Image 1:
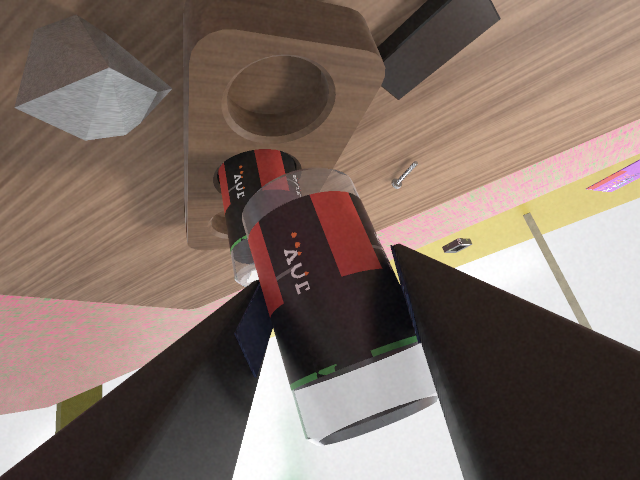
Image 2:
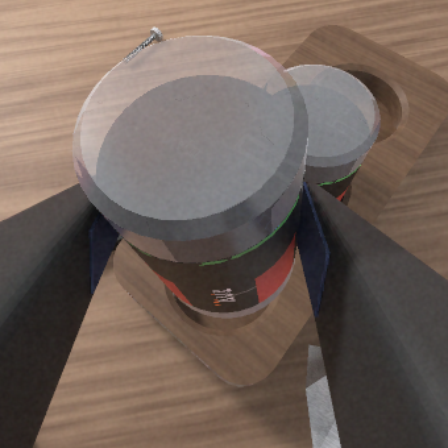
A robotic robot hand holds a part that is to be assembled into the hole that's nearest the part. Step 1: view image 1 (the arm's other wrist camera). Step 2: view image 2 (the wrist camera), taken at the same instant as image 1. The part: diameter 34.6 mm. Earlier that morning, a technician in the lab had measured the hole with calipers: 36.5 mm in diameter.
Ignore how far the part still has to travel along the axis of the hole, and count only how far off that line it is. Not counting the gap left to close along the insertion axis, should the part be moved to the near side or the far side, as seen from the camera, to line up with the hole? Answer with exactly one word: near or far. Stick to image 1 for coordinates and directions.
far
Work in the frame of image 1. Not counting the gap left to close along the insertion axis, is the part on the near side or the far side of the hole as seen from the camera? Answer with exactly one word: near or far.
near
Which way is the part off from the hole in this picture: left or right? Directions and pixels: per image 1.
left
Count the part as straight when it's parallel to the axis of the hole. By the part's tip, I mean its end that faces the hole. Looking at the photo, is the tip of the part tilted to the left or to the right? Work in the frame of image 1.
To the left.
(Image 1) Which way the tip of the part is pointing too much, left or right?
It points too much to the left.
